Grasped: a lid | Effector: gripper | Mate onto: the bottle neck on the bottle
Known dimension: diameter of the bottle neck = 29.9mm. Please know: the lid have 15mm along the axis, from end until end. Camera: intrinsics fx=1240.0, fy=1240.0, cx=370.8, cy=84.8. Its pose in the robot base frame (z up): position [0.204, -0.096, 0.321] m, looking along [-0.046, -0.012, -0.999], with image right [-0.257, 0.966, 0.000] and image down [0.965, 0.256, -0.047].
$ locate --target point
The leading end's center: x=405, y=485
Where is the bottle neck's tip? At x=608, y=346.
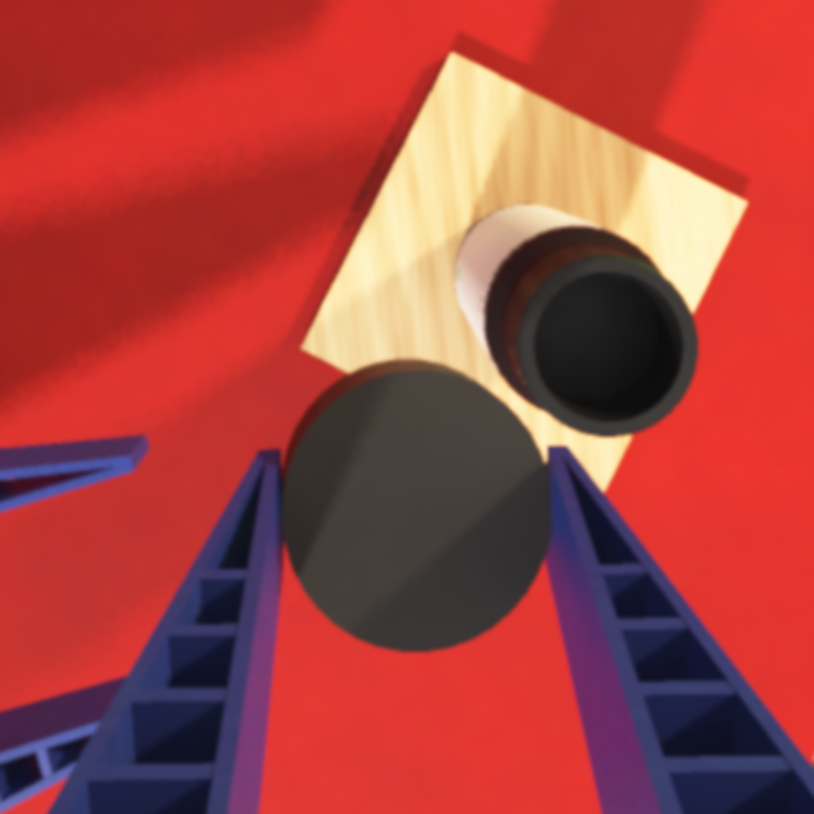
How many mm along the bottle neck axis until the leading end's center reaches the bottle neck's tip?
Unclear when looking along the axis: about 21 to 43 mm. A side view would settle it.
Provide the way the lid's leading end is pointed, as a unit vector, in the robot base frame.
[0.09, -0.06, -0.99]
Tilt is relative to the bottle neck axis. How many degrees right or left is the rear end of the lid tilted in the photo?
5° right.
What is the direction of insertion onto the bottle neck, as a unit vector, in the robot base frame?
[0.00, 0.00, -1.00]
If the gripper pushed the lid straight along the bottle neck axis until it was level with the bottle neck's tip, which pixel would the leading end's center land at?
x=400, y=436
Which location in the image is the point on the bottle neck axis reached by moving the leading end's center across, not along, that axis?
x=648, y=380
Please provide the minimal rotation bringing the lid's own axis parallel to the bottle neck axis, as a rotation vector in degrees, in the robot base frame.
[4, 5, 0]
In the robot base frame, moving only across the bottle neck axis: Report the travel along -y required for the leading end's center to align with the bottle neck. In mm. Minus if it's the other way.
-29.1
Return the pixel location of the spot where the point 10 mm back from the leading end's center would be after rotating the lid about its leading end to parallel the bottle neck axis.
x=407, y=506
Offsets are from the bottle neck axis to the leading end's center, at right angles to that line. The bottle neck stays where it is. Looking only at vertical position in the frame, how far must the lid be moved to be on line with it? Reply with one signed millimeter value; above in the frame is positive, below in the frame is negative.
+14.6 mm
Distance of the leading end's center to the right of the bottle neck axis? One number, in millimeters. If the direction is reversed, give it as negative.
-34.0
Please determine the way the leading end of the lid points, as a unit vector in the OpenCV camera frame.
[-0.08, 0.11, 0.99]
